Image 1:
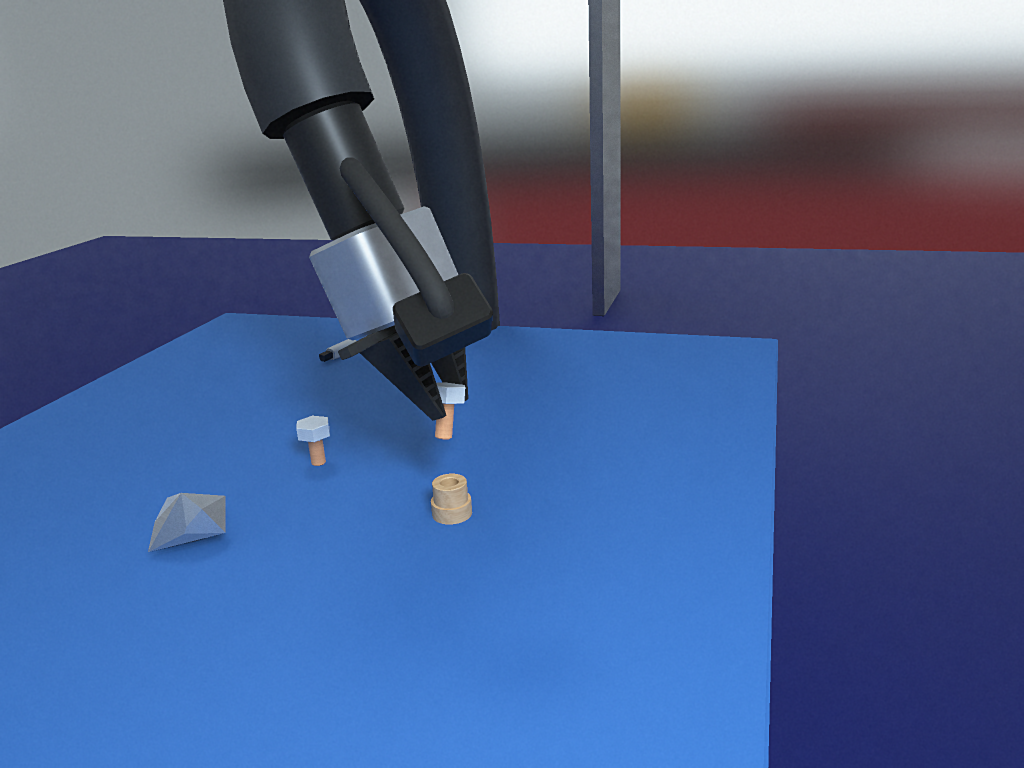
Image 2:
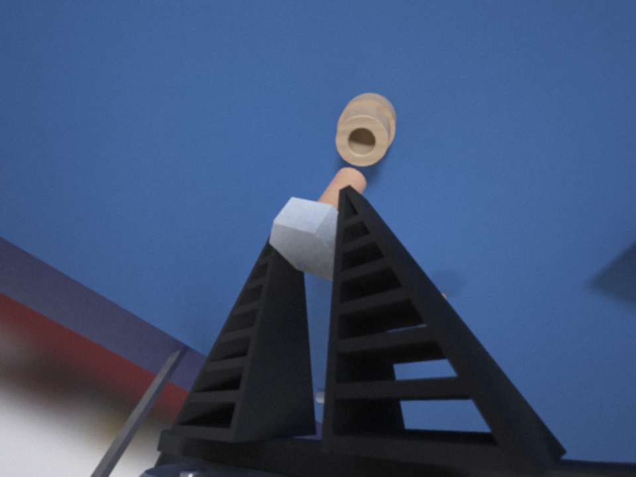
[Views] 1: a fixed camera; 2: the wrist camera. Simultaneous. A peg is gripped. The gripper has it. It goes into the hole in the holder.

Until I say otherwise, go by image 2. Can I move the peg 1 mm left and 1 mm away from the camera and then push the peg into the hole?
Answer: Not yet. Swing the peg's back end 11° right and 15° towards the camera, pivoting on its tip. Then make that move, and slide it straight in.
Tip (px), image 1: [443, 438]
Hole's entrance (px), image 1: [449, 481]
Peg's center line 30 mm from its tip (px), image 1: [446, 392]
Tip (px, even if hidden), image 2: [352, 179]
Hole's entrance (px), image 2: [361, 142]
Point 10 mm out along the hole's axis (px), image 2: [357, 152]
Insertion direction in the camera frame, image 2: [0.25, -0.65, 0.72]
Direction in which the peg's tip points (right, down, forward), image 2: [0.46, -0.73, 0.50]
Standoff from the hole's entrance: 33 mm
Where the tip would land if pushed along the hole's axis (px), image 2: [365, 141]
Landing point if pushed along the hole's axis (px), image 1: [447, 482]
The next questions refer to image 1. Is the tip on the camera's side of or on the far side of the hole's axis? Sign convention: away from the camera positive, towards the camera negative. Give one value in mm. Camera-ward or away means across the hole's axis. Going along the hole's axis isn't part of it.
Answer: -1
